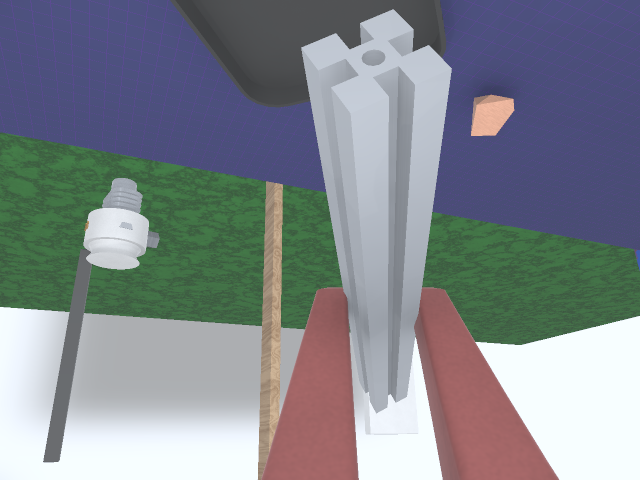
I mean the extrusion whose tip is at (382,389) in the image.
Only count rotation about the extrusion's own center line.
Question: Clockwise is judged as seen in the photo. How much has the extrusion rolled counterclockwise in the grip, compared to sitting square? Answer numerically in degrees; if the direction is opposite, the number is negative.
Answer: 26
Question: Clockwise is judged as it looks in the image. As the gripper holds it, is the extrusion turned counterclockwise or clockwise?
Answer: counterclockwise
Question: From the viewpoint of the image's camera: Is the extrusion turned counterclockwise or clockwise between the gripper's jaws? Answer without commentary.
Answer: counterclockwise
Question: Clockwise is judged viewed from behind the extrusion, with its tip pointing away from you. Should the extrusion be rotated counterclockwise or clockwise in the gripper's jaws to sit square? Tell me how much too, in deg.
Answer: clockwise, 26°
